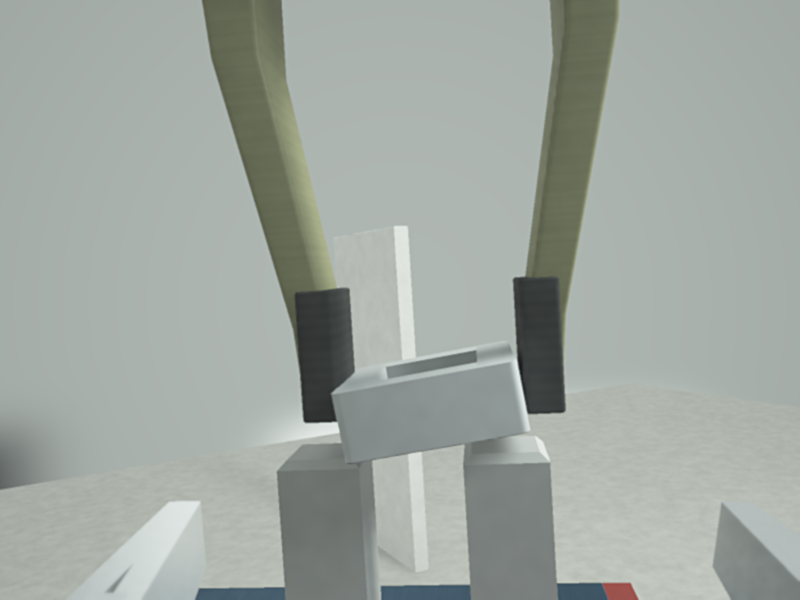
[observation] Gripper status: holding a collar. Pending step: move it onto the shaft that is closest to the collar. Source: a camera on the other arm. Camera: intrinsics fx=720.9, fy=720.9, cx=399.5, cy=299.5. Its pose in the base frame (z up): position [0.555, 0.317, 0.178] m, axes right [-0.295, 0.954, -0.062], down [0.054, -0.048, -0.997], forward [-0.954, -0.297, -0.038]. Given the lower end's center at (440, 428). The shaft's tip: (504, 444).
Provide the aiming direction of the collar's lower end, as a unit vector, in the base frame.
[-0.03, 0.13, -0.99]

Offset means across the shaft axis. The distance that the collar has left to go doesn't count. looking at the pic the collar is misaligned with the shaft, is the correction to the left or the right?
to the right

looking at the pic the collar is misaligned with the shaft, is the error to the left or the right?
to the left

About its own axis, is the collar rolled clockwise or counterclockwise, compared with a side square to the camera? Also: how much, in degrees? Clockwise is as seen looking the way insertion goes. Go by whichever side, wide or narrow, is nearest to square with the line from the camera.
clockwise, 5.0°

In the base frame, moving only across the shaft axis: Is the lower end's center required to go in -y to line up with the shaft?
no

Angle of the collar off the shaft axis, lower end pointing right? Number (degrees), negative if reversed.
7.8

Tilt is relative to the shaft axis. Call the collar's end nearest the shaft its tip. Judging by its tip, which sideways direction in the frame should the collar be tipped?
Left

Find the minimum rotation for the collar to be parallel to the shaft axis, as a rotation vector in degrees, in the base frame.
[-8, -2, 0]

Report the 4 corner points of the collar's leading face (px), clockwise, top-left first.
(370, 424), (518, 397), (530, 433), (344, 465)

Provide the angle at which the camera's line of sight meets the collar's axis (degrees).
77.9°

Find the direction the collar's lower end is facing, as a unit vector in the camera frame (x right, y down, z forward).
[0.20, 0.98, 0.03]

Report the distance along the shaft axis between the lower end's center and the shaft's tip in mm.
4.7 mm

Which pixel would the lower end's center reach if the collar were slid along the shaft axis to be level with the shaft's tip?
(441, 447)

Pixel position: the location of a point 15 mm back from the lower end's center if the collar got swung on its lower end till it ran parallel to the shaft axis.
(436, 367)
